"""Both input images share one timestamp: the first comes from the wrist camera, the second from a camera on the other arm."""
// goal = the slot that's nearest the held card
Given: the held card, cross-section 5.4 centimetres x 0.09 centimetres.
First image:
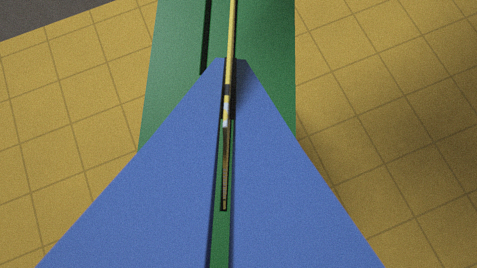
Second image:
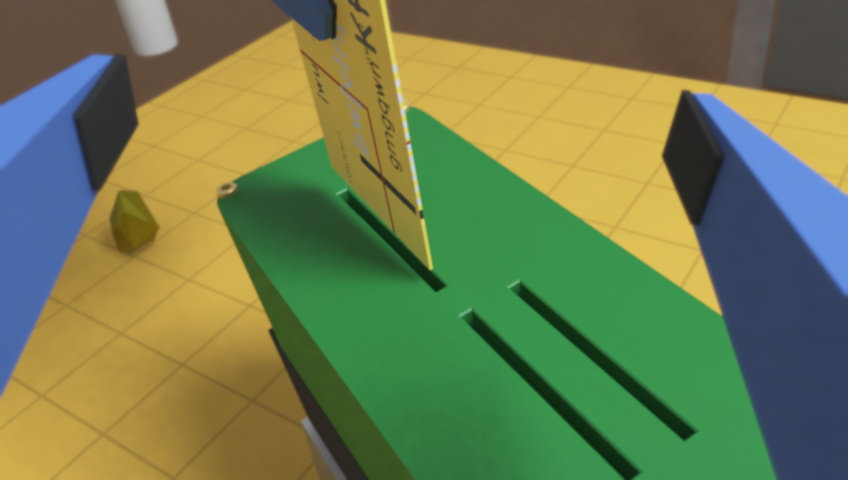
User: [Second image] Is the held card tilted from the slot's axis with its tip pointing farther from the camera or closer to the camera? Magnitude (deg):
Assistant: farther, 4 degrees
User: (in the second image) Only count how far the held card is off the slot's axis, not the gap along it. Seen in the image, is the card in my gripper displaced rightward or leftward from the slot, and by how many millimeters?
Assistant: Leftward, 1 mm
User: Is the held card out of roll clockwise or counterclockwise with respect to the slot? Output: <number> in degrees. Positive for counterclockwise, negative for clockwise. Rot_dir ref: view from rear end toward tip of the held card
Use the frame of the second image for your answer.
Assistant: 0
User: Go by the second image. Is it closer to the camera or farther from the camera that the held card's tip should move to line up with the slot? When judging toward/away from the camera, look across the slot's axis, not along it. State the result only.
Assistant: closer
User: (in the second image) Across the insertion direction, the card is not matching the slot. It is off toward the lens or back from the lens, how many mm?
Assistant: Back from the lens, 1 mm.
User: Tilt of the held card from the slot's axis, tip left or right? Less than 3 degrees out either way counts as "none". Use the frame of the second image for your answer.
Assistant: none
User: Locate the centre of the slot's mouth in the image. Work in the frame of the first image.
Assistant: [226, 151]
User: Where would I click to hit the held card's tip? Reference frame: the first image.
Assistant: [227, 149]
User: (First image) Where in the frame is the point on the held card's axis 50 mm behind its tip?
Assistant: [229, 96]
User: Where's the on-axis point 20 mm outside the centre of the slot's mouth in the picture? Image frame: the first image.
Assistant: [227, 138]
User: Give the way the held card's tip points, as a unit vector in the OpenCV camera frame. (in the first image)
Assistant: [-0.04, 0.39, 0.92]
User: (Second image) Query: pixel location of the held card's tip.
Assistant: [378, 213]
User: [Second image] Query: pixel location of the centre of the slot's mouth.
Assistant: [386, 235]
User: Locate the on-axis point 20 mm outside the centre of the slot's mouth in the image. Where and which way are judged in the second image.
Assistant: [370, 176]
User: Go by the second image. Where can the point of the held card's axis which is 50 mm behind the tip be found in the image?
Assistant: [339, 49]
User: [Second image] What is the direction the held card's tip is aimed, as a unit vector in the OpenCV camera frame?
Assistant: [0.13, 0.72, 0.68]
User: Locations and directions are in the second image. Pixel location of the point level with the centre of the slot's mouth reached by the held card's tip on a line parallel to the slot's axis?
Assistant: [383, 233]
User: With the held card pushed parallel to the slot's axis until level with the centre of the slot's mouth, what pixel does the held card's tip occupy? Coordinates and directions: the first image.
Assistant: [227, 153]
